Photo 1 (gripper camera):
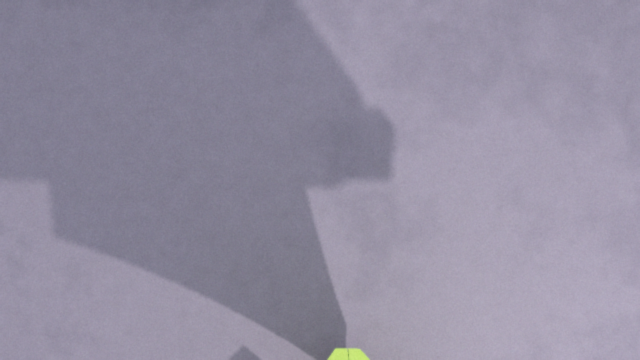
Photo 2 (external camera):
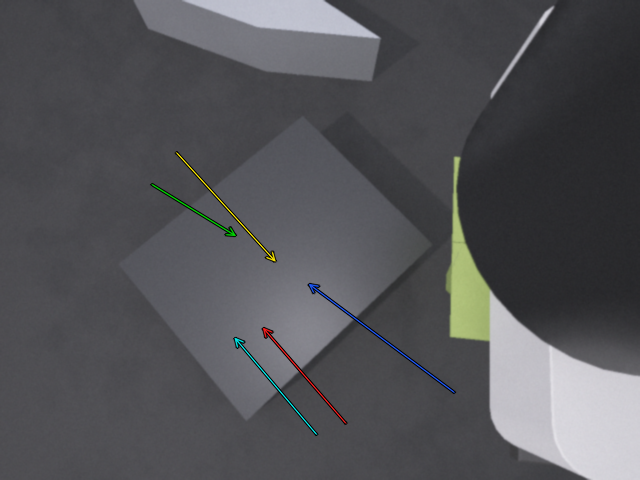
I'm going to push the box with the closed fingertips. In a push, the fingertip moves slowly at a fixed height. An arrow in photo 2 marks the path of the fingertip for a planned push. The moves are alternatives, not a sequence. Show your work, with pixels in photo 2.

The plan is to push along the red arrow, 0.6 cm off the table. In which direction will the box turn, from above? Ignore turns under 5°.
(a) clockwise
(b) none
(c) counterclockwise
Center of mass: (279, 261)
Path: (345, 423) to (263, 328)
Looking along the push, its line passes 2.3 cm left of the center of mass.
Pushing on the left turns it clockwise.
Answer: a

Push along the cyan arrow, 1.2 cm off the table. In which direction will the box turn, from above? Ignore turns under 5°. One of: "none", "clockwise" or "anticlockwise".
Center of mass: (279, 261)
Path: (316, 434) to (235, 338)
Looking along the push, its line passes 3.3 cm left of the center of mass.
Pushing on the left turns it clockwise.
Answer: clockwise
